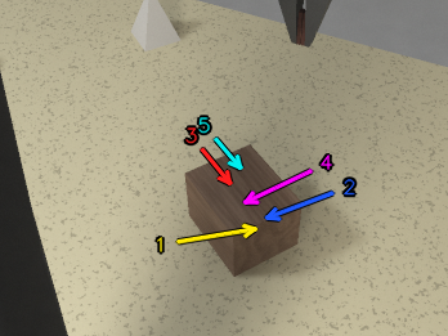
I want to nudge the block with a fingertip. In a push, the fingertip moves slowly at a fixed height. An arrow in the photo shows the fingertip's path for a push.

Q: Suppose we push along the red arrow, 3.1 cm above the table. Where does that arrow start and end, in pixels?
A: From (202, 149) to (229, 182)

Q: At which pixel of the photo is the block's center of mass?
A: (242, 209)

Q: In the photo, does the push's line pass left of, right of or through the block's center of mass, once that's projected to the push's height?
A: Through it

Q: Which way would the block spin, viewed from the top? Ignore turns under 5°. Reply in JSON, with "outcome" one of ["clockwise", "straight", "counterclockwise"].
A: {"outcome": "straight"}
